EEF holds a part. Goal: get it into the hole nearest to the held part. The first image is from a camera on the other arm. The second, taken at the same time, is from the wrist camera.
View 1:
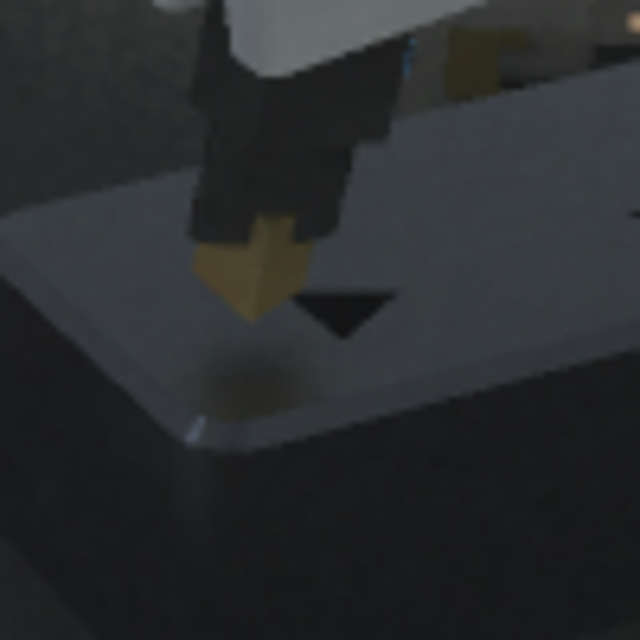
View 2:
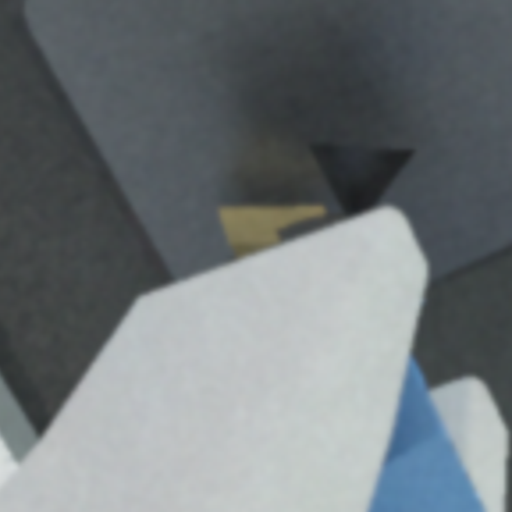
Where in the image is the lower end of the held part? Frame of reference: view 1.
[248, 295]
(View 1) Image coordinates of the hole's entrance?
[340, 307]
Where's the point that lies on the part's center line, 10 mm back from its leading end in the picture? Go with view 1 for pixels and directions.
[271, 188]
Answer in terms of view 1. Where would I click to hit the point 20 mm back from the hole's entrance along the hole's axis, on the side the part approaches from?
[350, 95]
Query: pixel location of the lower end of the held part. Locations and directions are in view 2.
[269, 234]
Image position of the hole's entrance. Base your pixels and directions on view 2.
[359, 175]
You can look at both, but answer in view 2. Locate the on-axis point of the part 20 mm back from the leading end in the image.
[302, 324]
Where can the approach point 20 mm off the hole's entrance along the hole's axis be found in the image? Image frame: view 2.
[362, 268]
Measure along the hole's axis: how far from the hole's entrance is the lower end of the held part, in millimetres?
4 mm
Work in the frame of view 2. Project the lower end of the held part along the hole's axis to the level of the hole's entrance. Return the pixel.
[270, 218]
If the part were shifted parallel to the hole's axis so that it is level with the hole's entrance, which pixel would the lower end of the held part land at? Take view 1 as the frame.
[247, 332]
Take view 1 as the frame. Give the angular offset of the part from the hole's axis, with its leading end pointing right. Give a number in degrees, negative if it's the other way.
-9
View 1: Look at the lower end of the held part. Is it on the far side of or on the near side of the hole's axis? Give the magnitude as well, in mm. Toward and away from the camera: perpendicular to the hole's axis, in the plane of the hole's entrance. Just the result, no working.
5 mm to the near side
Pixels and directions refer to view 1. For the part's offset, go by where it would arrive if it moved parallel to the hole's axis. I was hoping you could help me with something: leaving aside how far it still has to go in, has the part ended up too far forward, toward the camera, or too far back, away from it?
forward
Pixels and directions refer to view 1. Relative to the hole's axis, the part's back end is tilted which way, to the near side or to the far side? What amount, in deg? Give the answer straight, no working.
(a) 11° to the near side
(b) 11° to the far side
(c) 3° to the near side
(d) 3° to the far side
d
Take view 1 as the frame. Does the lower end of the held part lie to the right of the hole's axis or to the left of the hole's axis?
Left
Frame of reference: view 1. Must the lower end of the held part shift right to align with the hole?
Yes
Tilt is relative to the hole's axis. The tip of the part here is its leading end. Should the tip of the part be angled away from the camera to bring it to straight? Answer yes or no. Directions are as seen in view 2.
no
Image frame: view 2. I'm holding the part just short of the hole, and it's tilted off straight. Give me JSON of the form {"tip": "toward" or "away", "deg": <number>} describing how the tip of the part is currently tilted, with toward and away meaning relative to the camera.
{"tip": "away", "deg": 3}
